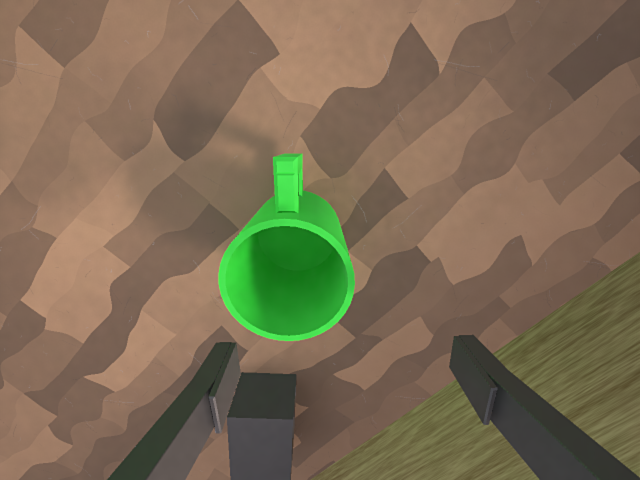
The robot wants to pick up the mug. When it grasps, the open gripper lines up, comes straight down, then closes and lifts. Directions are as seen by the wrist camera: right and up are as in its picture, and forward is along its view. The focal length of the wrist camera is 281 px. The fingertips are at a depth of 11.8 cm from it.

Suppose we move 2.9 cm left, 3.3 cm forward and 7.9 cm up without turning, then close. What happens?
It's held firmly, and lifts cleanly.

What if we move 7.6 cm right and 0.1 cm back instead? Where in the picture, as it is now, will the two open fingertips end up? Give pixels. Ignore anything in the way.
(422, 358) and (635, 352)

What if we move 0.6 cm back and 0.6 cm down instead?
(234, 378) and (457, 371)
